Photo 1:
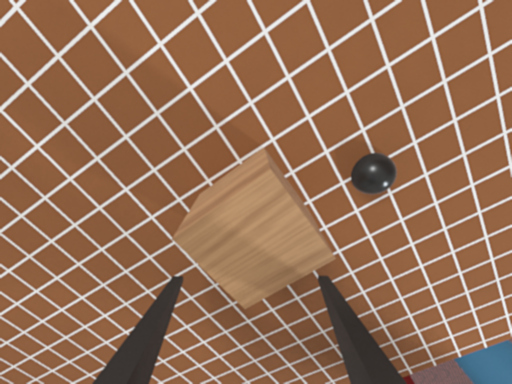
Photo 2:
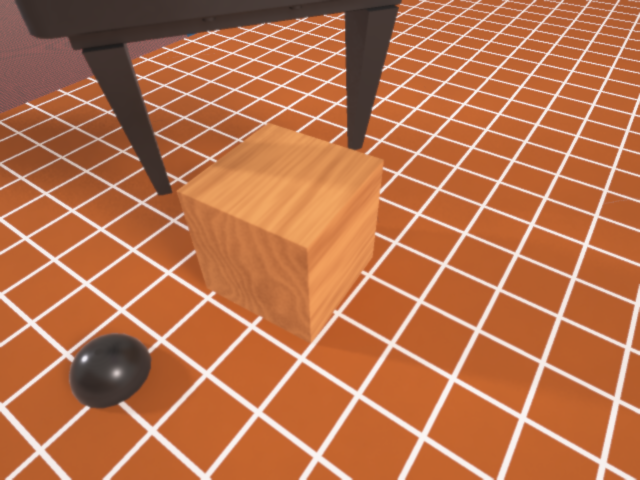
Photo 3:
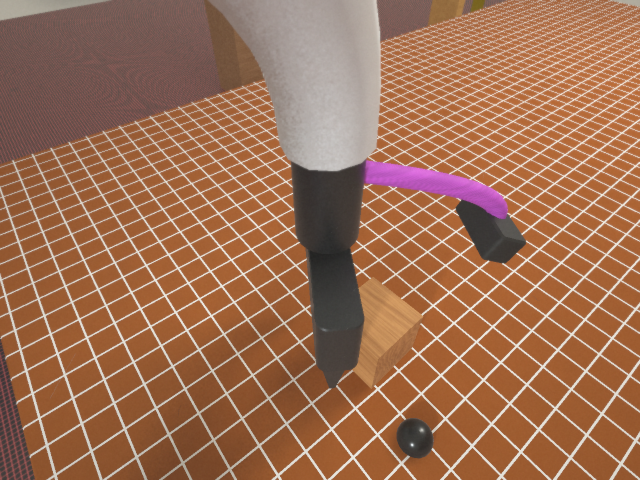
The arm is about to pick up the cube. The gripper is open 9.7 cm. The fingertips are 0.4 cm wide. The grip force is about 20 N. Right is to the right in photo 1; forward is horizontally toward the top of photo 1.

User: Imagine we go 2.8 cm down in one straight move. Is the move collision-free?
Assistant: Yes.
